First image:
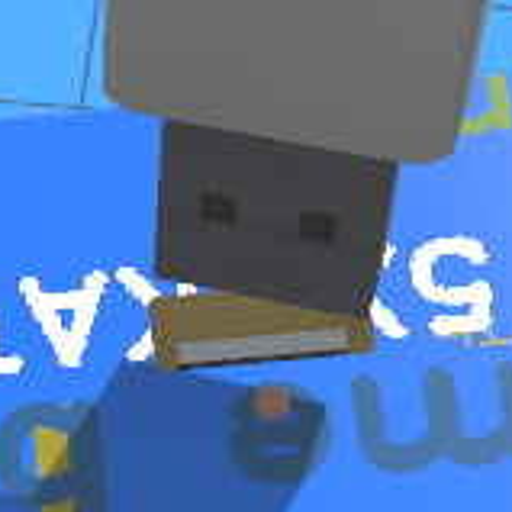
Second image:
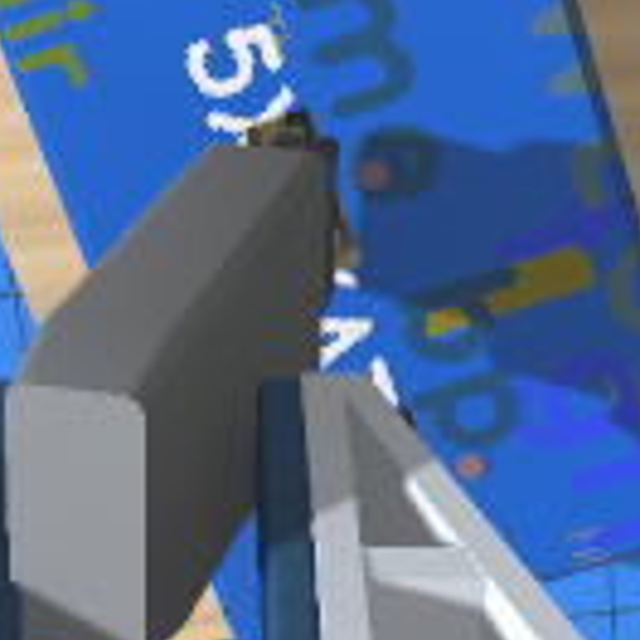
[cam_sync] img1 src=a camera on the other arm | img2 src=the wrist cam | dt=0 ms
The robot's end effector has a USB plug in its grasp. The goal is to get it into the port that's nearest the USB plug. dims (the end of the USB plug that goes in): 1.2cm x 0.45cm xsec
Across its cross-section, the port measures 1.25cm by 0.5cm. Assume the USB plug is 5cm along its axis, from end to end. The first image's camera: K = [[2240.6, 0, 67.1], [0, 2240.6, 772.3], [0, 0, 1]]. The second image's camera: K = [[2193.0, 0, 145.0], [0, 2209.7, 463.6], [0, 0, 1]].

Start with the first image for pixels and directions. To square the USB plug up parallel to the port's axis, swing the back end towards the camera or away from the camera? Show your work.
If it were straight, the USB plug would be seen about 35° from end-on
It's seen about 50° from end-on
Its back end leans 50 - 35 = 15° away from the camera, so its tip points towards the camera
Answer: Towards
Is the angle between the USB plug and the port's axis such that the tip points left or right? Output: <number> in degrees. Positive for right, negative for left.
-1
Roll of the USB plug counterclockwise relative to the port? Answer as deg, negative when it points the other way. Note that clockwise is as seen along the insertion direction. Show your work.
Across its tip, its midline runs from [161, 254] to [375, 296]
Matched to the port, that would run from [158, 279] to [375, 270]
So it's rolled about 20° clockwise
Answer: -20
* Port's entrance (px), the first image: [261, 324]
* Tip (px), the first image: [267, 275]
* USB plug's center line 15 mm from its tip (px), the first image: [293, 39]
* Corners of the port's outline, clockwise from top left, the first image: [147, 297], [364, 277], [376, 352], [155, 372]
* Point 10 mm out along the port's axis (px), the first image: [269, 218]
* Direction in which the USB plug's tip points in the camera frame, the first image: [-0.02, 0.60, 0.80]
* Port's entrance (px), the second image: [303, 197]
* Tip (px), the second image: [305, 216]
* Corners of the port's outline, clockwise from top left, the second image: [242, 128], [309, 105], [362, 263], [297, 285]
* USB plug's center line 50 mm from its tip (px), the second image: [76, 529]
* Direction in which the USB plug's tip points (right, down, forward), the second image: [0.30, -0.41, 0.86]
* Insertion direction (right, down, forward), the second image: [0.04, -0.42, 0.91]
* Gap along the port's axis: 5.0 mm
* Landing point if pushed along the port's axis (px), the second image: [304, 195]
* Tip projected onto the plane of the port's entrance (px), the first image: [263, 326]
